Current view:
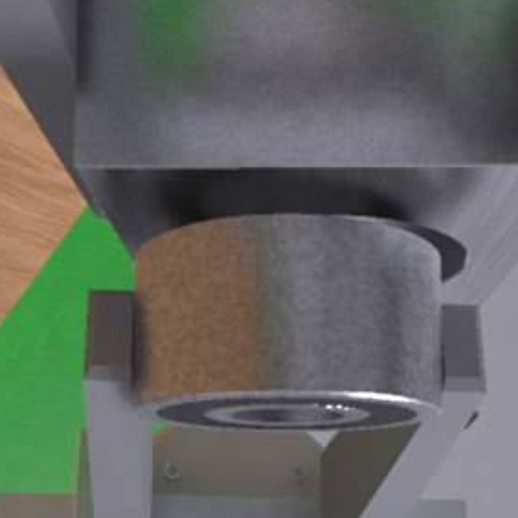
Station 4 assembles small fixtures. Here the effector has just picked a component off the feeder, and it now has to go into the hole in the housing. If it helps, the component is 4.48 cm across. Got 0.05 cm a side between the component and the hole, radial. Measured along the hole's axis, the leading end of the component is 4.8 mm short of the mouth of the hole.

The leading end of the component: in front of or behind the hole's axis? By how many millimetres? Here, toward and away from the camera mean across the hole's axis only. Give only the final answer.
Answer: 14.6 mm in front

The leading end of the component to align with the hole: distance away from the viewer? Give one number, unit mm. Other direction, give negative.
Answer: +14.6

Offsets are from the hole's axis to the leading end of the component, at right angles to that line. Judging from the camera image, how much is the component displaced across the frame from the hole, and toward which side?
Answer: 6.0 mm toward the left
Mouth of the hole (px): (325, 266)
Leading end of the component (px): (287, 268)
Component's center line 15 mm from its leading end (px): (286, 368)
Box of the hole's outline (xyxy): [186, 217, 466, 302]
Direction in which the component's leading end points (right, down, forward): [0.01, -1.00, 0.06]
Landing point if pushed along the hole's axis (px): (287, 236)
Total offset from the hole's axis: 15.8 mm
